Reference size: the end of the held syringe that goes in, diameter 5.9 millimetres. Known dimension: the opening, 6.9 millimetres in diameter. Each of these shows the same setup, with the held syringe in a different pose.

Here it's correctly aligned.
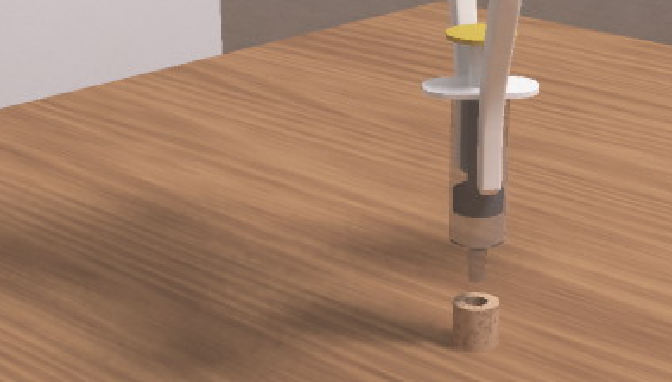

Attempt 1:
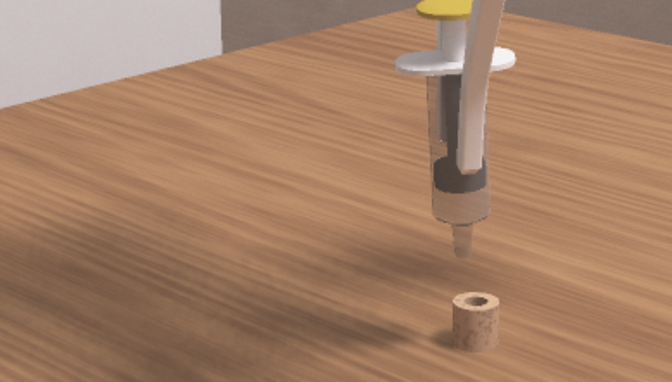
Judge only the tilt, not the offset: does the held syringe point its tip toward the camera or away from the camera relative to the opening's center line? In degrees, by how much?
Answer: Away, 2.7°
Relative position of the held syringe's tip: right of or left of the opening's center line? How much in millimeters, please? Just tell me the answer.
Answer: Left, 4 mm
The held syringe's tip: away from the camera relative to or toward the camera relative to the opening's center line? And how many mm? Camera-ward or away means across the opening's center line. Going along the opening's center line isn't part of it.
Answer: Toward, 4 mm
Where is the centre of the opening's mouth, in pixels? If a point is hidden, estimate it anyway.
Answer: x=476, y=301

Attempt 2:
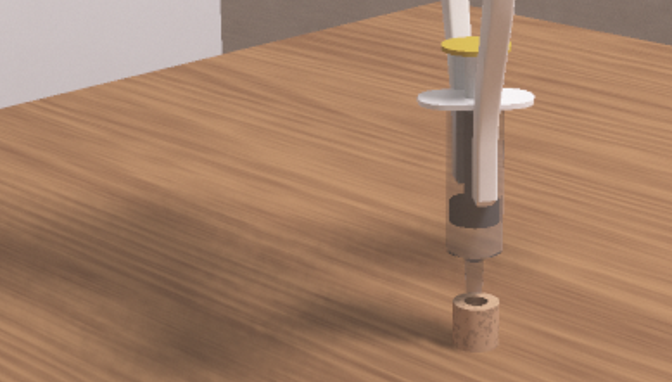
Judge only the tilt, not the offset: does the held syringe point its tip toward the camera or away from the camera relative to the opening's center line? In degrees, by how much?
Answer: Toward, 1.4°
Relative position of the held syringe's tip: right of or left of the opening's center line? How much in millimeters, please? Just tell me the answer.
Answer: Left, 1 mm
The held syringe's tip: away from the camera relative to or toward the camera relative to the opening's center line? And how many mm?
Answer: Away, 2 mm
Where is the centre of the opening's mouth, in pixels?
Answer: x=476, y=301

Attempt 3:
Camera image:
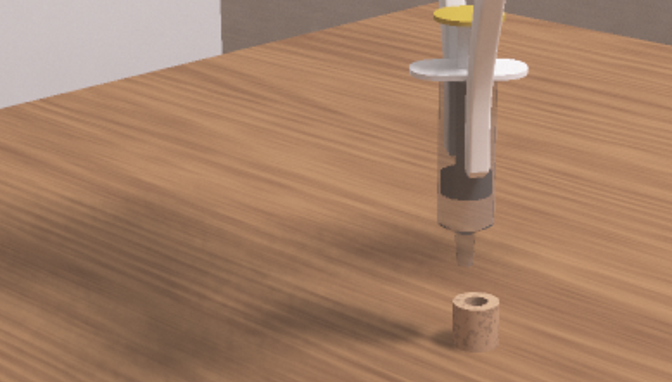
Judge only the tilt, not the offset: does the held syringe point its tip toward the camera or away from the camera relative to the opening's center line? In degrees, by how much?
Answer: 0.0°
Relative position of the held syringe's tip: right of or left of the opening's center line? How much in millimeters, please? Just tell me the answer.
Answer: Left, 3 mm
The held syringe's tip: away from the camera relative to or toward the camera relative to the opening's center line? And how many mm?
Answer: Toward, 1 mm
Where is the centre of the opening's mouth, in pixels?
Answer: x=476, y=301

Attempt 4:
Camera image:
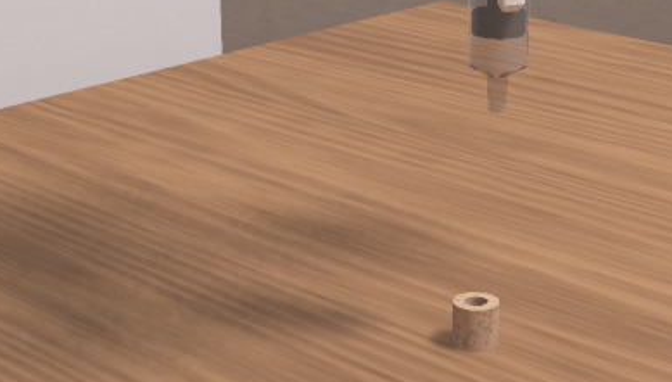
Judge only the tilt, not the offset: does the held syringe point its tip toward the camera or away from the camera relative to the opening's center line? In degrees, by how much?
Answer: 0.0°
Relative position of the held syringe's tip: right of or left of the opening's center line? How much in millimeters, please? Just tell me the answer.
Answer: Right, 5 mm
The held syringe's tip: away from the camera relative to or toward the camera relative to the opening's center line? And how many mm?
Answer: Toward, 5 mm
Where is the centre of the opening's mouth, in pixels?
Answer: x=476, y=301

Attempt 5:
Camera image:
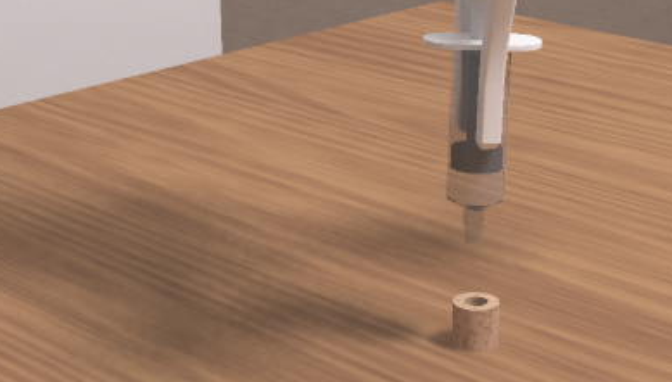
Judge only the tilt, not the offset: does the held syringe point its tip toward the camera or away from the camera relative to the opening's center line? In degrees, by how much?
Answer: Toward, 3.6°
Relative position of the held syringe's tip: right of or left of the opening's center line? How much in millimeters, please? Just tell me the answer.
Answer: Left, 1 mm
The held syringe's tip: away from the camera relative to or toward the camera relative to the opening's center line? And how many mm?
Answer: Toward, 3 mm
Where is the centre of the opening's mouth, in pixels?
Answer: x=476, y=301
